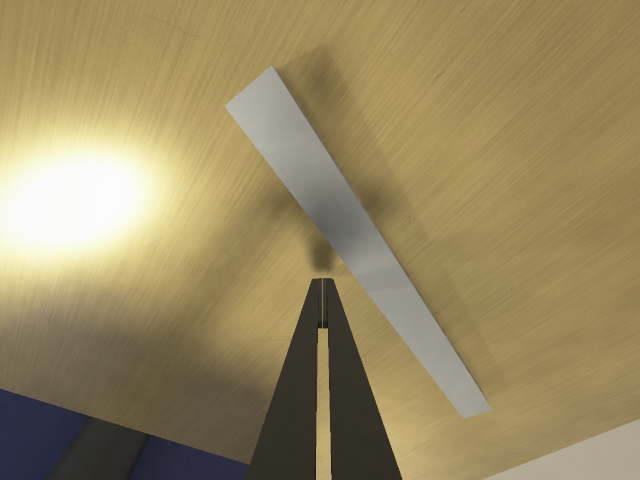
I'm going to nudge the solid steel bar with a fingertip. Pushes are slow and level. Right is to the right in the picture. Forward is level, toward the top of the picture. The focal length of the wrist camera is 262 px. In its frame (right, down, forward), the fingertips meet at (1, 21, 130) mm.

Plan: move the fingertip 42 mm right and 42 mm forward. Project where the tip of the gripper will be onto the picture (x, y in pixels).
(423, 201)

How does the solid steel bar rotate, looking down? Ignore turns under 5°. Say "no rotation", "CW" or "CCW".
CW
